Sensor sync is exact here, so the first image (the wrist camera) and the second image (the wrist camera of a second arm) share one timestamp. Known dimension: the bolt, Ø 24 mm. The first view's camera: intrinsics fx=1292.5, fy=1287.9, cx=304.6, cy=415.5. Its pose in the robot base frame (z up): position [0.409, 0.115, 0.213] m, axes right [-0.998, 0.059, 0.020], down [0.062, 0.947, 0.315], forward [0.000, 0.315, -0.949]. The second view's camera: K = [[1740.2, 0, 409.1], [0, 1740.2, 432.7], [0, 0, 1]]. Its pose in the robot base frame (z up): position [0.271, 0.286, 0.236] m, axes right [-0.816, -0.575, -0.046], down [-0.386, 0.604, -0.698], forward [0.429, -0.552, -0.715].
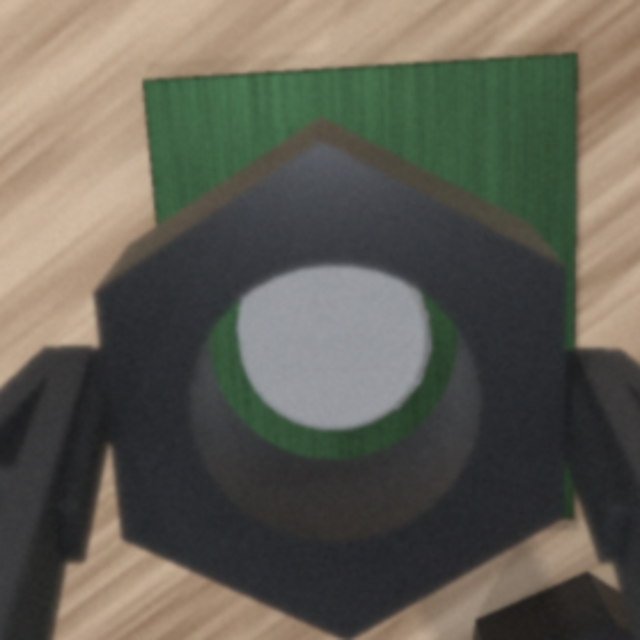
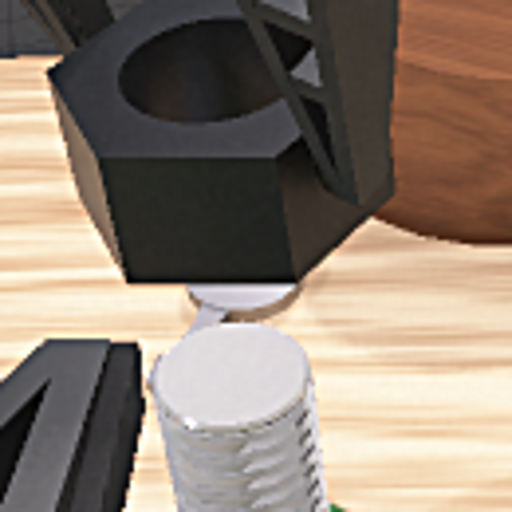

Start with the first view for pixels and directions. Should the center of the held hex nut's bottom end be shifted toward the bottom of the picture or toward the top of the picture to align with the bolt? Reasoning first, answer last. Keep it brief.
Leading end at [333, 343], bolt at [334, 341]
Gap along the axis ≈ 27.1 mm
Pushed straight on, it lands at [324, 284]
Its miss has a component of 57.4 px toward the top of the picture
Scale that way ≈ 8.11 px/mm
Offset = 57.4 / 8.11 = 7.1 mm
So: down

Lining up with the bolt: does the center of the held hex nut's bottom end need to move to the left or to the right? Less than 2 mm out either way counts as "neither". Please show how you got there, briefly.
Leading end at [333, 343], bolt at [334, 341]
Gap along the axis ≈ 27.1 mm
Pushed straight on, it lands at [324, 284]
Its miss has a component of 11.1 px to the left
Scale that way ≈ 8.35 px/mm
Offset = 11.1 / 8.35 = 1.3 mm
So: neither

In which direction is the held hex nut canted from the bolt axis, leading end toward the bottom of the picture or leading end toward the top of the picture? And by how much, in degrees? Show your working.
Leading end at [333, 343]
20 mm back along its center line: [334, 406]
If it were straight, that would be at [342, 405]
The difference has a component of 1.1 px toward the bottom of the picture
At about 11.25 px/mm, that's 1.1 / 11.25 = 0.1 mm
Its back end leans asin(0.1 / 20) = 0° that way
So: 0°
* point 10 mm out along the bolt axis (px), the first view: [338, 364]
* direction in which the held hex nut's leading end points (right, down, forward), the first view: [0.01, -0.32, 0.95]
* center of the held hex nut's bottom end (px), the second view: [235, 196]
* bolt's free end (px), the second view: [231, 372]
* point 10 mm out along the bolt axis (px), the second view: [223, 321]
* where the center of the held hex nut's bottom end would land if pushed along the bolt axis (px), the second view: [257, 341]

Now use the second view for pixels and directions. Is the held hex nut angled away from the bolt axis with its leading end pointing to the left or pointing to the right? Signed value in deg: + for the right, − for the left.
2
